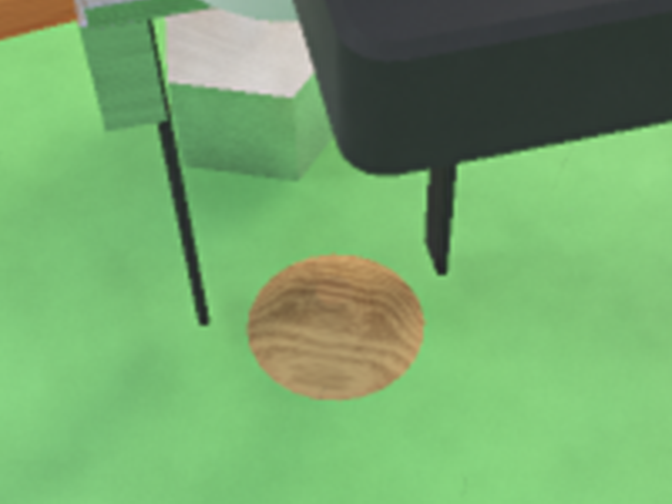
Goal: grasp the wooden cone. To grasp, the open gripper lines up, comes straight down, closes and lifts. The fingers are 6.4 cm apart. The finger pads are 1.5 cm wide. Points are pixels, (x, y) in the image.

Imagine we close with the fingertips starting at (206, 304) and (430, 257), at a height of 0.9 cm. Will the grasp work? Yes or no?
No
